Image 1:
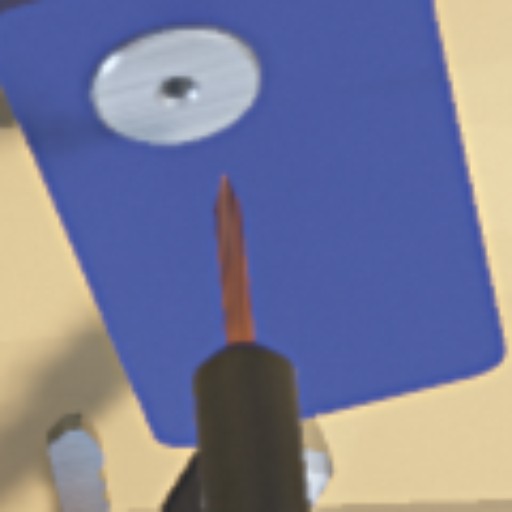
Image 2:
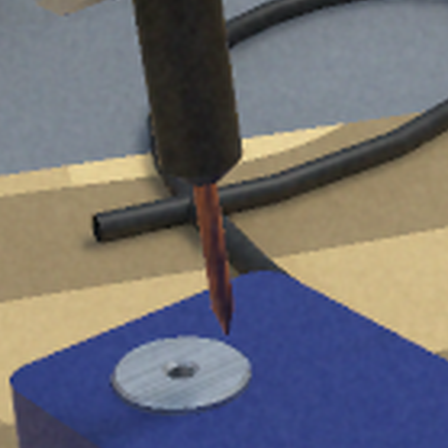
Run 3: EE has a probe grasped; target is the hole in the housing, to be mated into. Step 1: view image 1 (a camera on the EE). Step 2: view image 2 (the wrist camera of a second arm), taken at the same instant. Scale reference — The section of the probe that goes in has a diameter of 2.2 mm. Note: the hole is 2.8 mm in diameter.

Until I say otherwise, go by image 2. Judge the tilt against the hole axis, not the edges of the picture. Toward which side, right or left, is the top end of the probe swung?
left

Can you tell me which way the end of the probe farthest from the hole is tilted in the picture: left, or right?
Left

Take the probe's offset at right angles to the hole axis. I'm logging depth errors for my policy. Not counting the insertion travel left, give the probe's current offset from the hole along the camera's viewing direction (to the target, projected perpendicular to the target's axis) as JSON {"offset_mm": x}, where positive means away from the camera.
{"offset_mm": -3.1}

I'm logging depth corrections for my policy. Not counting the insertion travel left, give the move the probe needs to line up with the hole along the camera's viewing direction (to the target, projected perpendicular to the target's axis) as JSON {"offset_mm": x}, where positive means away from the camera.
{"offset_mm": 3.1}

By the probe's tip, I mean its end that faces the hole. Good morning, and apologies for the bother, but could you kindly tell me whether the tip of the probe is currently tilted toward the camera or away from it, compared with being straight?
Away

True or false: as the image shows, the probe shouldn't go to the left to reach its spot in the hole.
False
